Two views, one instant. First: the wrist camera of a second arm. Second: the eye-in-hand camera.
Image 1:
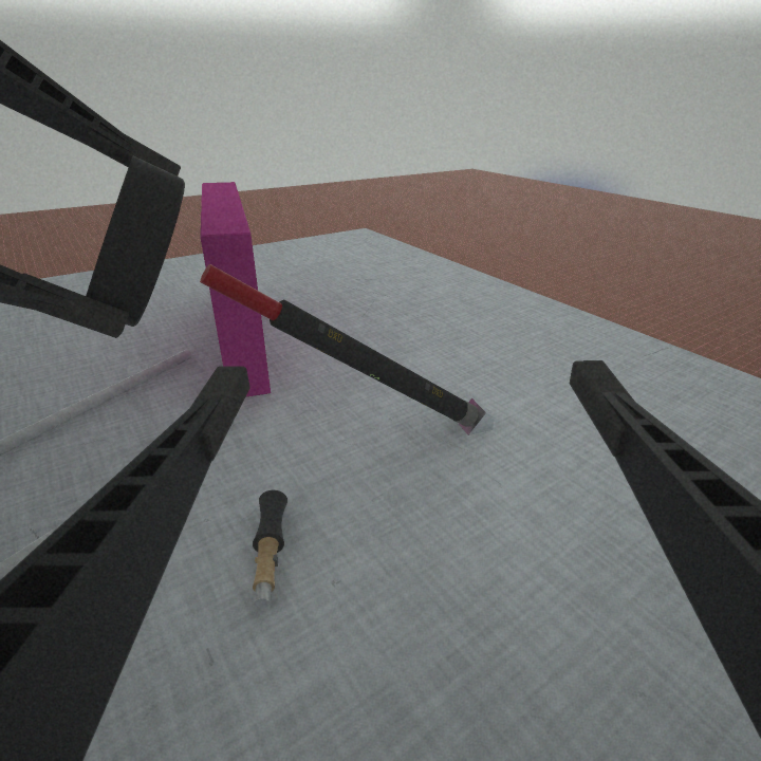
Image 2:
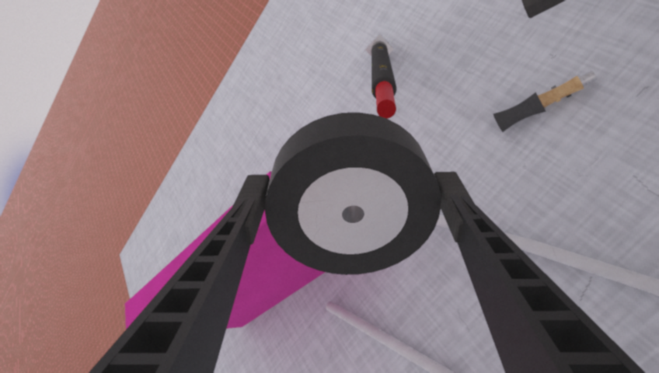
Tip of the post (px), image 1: [205, 273]
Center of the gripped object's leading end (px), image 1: [159, 254]
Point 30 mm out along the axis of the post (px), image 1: [111, 222]
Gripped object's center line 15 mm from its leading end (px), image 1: [114, 237]
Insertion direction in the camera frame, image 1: [0.74, 0.39, 0.55]
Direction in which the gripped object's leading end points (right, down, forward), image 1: [0.81, 0.27, 0.52]
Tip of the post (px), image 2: [386, 109]
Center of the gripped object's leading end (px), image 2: [349, 184]
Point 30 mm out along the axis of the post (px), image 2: [390, 140]
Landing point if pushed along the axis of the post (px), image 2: [351, 169]
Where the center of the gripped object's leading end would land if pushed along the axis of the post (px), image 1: [190, 271]
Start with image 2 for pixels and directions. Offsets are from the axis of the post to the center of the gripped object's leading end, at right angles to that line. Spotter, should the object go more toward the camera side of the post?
Yes
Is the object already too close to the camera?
No
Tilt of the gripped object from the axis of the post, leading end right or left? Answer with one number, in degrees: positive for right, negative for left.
-6
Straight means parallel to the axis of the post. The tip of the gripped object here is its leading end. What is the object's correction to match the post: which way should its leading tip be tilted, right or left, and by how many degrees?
Right, 6 degrees
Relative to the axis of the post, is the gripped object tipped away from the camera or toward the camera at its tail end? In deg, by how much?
Away, 5 degrees
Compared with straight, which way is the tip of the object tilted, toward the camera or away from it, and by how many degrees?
Toward the camera, 5°
